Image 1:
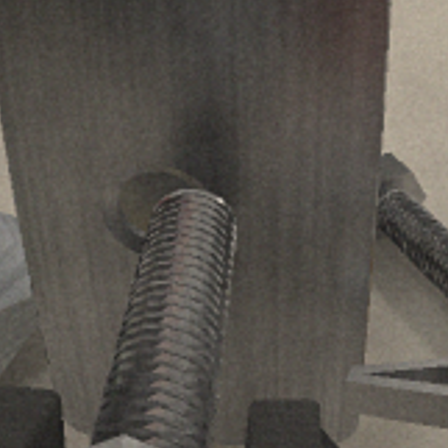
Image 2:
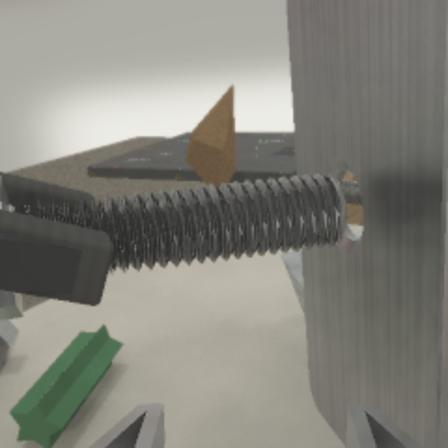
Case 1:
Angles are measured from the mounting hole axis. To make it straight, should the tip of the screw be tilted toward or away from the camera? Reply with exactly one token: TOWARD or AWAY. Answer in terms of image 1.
TOWARD

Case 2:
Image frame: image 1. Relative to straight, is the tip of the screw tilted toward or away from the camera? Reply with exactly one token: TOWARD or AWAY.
AWAY

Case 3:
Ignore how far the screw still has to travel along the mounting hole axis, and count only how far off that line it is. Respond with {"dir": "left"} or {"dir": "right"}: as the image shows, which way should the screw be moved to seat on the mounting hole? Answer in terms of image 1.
{"dir": "left"}

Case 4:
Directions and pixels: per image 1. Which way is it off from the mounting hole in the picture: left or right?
Right

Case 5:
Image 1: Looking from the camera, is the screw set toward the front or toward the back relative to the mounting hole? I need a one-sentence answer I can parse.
It is set toward the front.

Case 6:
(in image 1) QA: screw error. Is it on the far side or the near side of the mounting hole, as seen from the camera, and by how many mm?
Near side, 2.7 mm
